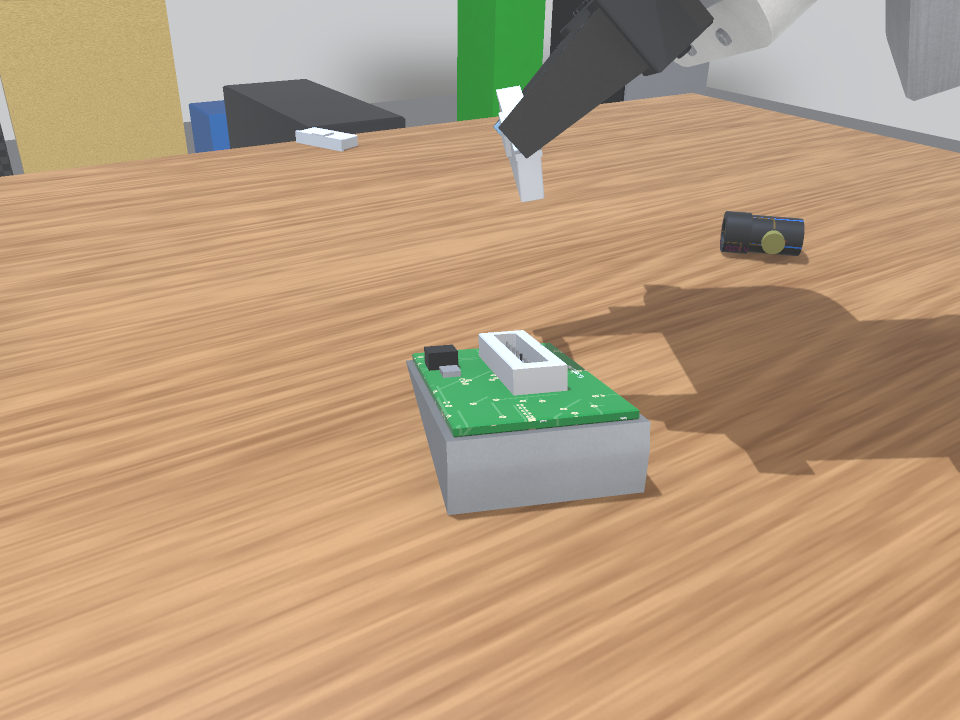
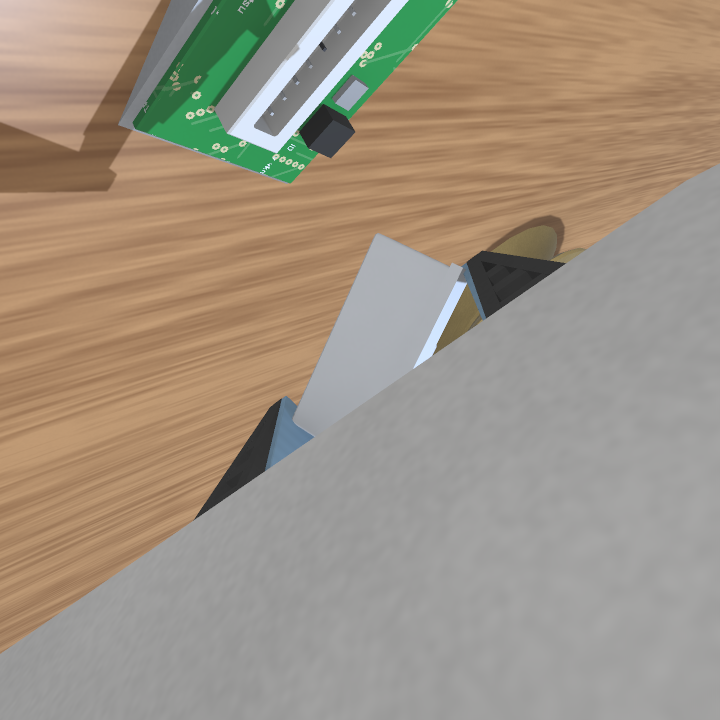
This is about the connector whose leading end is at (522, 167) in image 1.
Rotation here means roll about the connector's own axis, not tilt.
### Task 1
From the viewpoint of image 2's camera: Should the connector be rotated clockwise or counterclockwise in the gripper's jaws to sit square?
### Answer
clockwise
